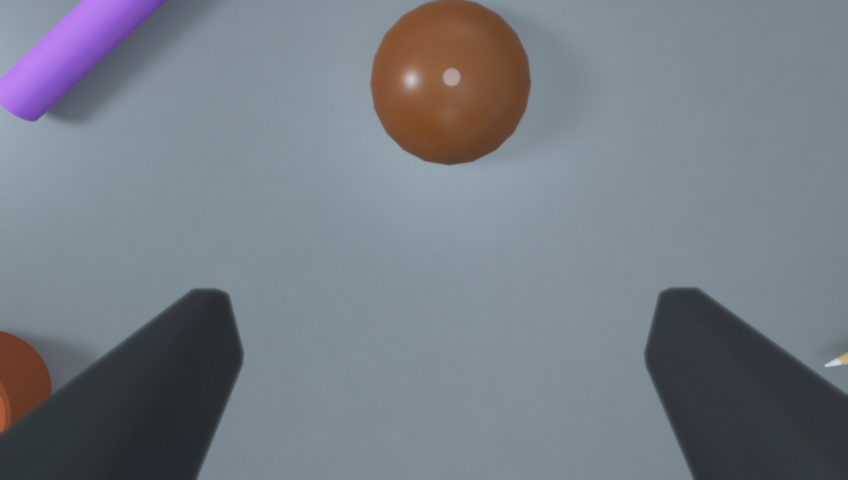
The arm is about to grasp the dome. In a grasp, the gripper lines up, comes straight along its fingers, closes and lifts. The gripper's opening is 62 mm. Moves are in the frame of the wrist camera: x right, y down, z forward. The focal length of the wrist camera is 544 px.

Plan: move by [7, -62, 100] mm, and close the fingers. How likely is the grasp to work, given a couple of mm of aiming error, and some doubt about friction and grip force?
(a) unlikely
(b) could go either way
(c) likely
b

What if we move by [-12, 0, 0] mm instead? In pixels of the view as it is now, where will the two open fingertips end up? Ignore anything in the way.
[158, 325] and [570, 324]

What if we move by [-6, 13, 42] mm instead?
[273, 352] and [547, 352]

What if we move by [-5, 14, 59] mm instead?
[294, 344] and [534, 344]

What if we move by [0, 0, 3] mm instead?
[243, 322] and [643, 321]
